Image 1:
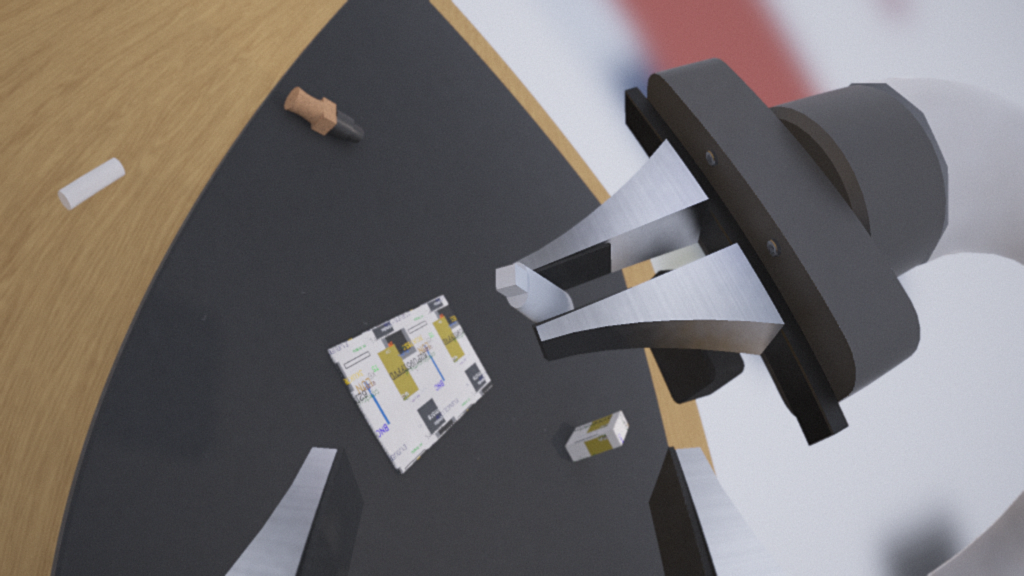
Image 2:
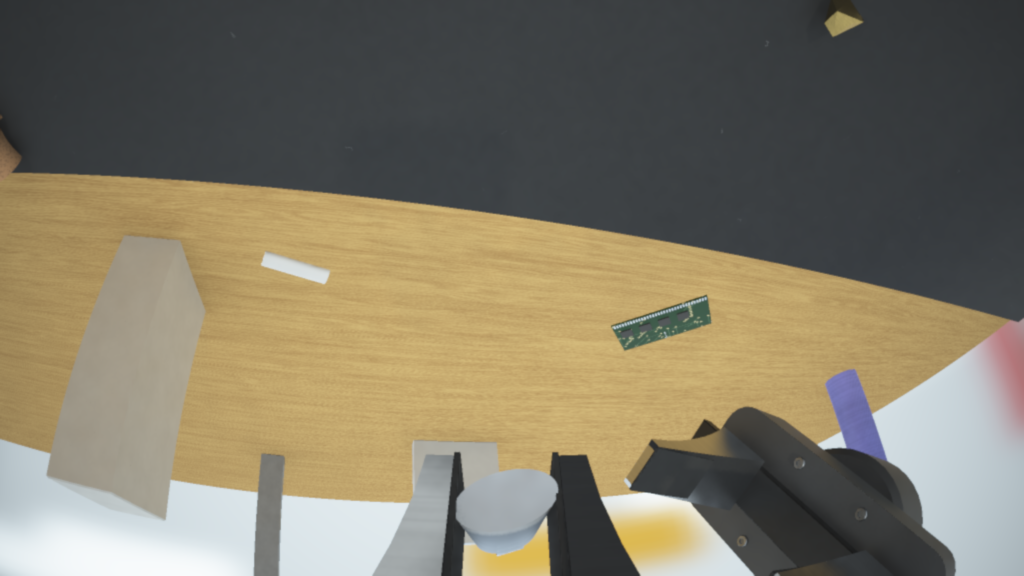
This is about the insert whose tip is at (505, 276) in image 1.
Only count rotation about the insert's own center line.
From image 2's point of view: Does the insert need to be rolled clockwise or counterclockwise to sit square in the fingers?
clockwise
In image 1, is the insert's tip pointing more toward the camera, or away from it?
toward
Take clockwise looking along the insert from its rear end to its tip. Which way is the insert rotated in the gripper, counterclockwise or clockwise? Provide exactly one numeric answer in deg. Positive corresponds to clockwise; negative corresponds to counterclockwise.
-17
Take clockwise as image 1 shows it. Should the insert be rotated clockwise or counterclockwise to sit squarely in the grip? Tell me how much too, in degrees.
counterclockwise, 17°
